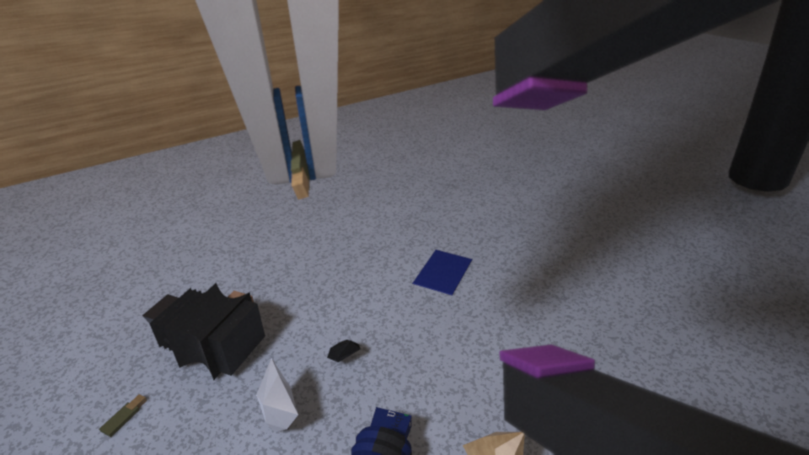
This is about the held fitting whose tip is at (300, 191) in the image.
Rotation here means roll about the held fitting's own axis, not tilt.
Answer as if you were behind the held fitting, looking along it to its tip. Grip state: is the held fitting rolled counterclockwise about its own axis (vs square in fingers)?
no

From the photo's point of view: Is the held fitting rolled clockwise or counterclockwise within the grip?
counterclockwise

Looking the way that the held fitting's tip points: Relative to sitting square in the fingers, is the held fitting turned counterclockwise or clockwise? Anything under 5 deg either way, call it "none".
clockwise
